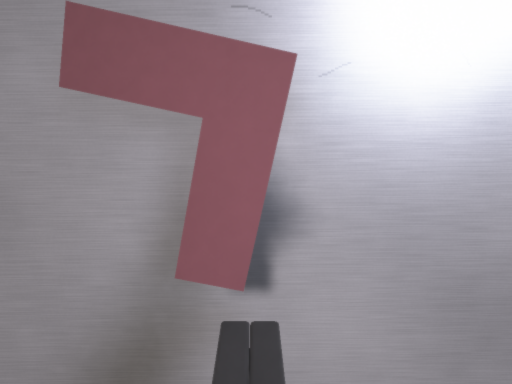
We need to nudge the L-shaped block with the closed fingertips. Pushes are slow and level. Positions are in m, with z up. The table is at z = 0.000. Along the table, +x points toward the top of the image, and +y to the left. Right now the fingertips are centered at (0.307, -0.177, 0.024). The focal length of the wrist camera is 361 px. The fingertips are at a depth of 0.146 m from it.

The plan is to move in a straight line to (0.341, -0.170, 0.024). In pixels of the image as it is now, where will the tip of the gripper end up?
(230, 258)

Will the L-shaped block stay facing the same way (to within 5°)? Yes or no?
Yes
